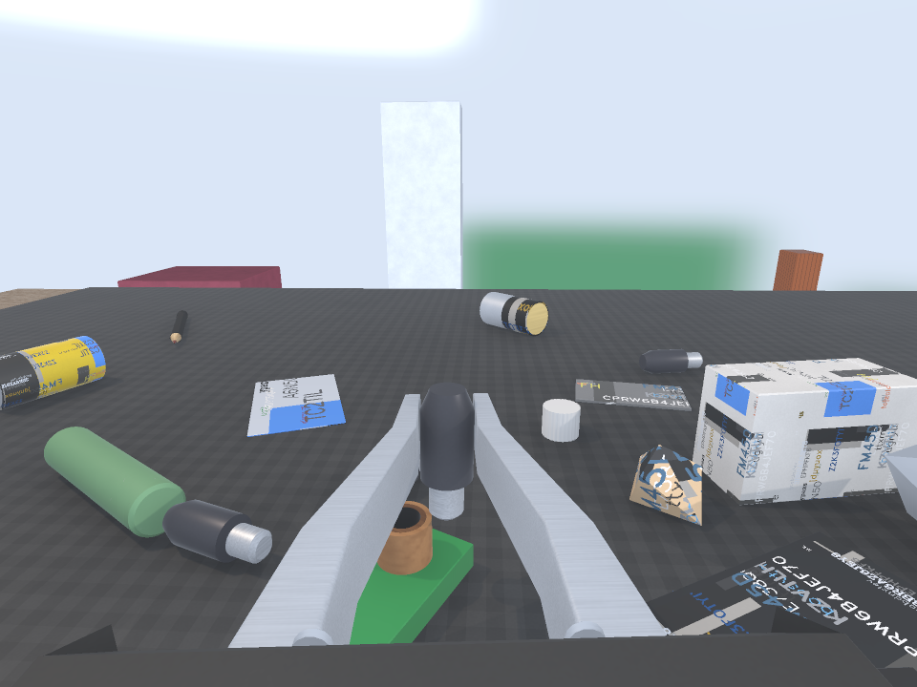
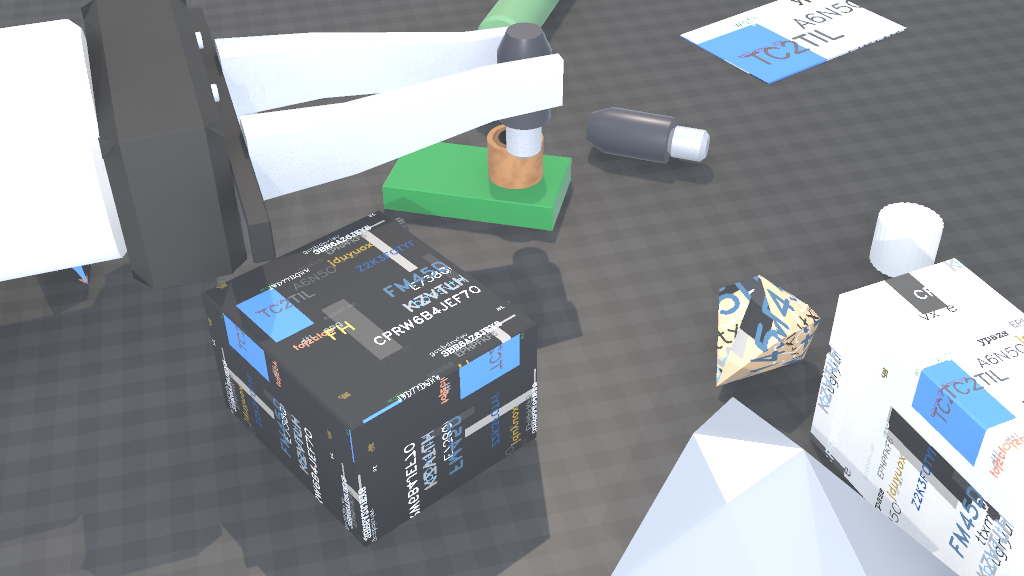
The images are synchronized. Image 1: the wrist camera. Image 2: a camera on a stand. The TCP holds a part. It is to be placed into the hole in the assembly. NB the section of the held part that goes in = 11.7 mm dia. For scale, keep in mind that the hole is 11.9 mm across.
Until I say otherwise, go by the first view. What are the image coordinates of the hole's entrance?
[403, 517]
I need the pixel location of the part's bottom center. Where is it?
[446, 512]
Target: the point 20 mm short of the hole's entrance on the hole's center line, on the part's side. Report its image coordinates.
[400, 465]
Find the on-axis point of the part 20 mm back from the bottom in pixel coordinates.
[446, 459]
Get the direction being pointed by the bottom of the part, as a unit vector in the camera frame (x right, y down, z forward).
[-0.02, 0.96, 0.29]
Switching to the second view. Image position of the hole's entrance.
[515, 137]
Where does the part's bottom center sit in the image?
[523, 151]
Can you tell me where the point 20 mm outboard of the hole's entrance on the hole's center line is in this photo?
[514, 85]
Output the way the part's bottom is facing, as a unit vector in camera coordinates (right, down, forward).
[0.00, 0.77, 0.64]
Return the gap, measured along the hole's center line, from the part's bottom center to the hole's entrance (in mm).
3.0
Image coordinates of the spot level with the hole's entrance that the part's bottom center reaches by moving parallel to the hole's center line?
[523, 159]
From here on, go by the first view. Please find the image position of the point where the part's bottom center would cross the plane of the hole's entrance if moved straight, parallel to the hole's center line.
[446, 520]
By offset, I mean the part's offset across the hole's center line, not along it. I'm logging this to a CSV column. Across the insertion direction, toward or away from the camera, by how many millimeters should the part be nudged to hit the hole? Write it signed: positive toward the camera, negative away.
-2.8
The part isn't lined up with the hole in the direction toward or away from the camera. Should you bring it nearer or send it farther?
Farther
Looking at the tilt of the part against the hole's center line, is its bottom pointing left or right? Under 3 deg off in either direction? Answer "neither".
neither
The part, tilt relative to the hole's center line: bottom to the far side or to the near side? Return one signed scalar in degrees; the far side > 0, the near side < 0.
0
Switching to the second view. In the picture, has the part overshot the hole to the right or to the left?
It has overshot to the right.
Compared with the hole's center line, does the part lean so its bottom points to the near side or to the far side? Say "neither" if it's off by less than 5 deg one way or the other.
neither
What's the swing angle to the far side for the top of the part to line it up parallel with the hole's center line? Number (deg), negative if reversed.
1
